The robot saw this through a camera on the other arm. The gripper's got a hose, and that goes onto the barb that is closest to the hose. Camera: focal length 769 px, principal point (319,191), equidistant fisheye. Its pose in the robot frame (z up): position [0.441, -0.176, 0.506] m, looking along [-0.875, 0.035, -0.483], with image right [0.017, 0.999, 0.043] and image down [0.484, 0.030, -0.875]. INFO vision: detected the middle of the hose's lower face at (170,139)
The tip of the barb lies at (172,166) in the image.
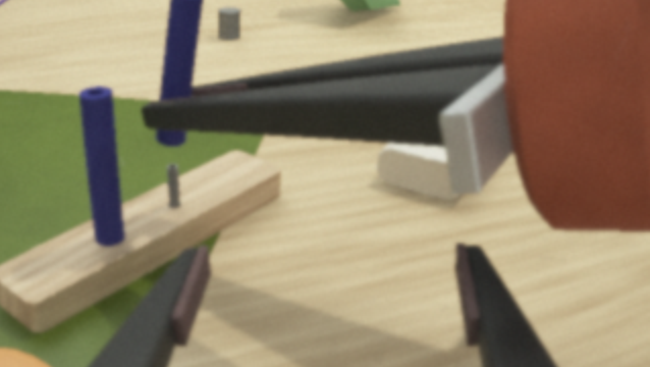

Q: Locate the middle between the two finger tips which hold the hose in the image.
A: (163,108)

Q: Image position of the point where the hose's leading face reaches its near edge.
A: (170,147)

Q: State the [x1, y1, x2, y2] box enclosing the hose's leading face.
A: [155, 132, 185, 147]

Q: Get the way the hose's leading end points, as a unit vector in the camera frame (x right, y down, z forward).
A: [-0.19, 0.84, 0.51]

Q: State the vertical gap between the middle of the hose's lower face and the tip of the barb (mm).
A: 12 mm

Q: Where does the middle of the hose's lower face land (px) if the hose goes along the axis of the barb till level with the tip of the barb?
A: (172,171)

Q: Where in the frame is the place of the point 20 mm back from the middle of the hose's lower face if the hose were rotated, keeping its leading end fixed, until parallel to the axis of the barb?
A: (168,83)

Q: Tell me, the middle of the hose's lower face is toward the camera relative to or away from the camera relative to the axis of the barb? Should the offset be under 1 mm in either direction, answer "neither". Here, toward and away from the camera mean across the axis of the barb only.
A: toward

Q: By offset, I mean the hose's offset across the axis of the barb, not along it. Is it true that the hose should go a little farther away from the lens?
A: Yes

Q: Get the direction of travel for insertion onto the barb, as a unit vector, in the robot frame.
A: [0.00, 0.00, -1.00]

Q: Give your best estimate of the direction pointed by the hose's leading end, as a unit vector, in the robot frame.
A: [-0.05, -0.14, -0.99]

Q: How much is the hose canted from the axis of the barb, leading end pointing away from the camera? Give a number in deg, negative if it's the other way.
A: 4

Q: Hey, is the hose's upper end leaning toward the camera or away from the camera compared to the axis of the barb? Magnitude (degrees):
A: toward, 4°

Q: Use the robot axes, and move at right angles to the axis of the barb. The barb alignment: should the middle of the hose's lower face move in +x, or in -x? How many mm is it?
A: -x, 4 mm

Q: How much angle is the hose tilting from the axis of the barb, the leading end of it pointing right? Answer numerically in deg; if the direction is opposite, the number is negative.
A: -8
